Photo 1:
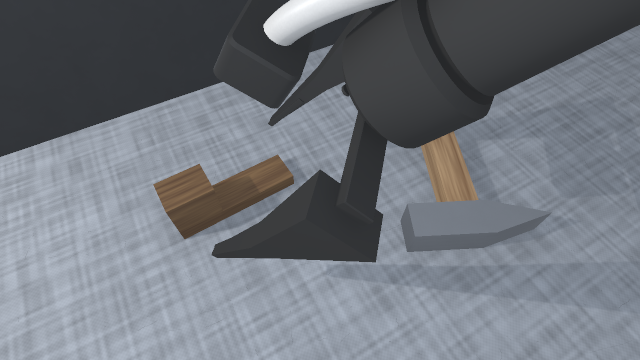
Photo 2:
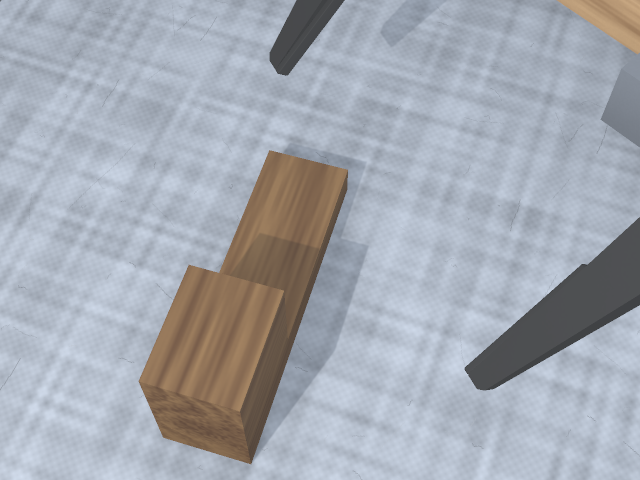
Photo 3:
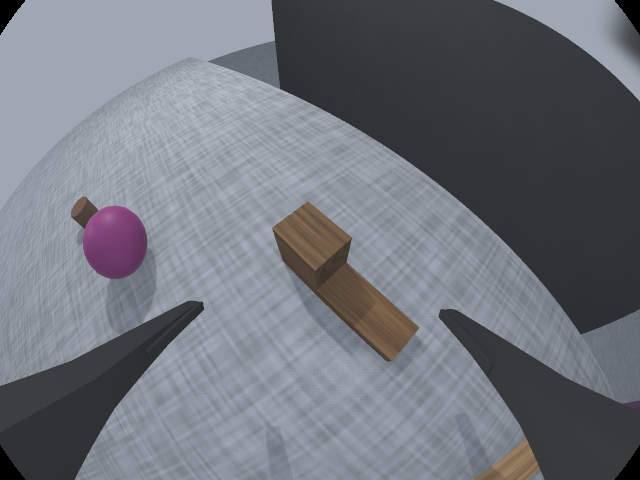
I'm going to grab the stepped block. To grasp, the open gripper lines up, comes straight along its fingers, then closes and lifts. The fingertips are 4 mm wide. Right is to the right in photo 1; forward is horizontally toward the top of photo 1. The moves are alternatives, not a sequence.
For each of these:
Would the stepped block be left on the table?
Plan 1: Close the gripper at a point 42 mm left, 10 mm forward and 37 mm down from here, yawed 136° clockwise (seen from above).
No.
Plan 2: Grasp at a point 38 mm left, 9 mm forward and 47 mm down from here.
Yes.
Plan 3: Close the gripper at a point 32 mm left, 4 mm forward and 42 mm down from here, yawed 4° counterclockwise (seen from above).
Yes.
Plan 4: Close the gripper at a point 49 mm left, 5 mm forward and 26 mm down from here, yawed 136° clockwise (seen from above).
No.
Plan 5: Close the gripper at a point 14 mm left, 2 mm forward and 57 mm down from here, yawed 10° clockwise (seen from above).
Yes.
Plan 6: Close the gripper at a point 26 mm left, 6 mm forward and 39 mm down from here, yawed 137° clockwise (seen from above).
No.
